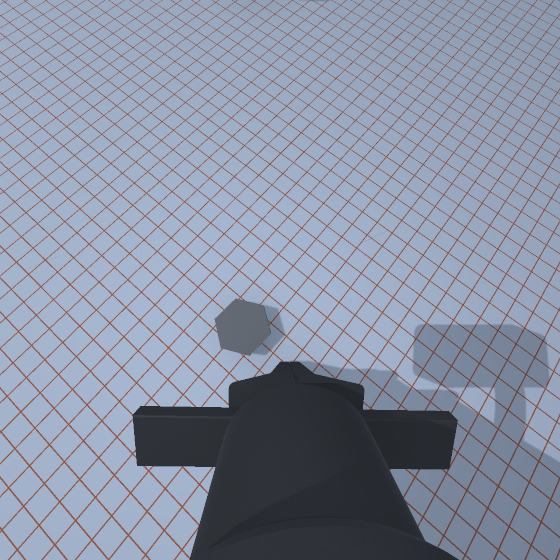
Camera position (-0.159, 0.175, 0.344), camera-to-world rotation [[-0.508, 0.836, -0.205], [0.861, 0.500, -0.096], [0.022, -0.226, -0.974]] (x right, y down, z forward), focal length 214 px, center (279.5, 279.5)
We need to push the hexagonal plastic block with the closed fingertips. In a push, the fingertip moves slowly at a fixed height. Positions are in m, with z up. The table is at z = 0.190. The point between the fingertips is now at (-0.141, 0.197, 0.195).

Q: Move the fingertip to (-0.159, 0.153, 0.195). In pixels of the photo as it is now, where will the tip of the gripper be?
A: (247, 313)

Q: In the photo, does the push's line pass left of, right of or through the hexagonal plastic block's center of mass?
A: Right of it

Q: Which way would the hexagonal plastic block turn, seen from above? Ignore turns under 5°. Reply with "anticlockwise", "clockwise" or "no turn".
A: anticlockwise

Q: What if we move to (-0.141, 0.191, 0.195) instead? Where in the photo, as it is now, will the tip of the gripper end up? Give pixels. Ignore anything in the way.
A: (281, 367)
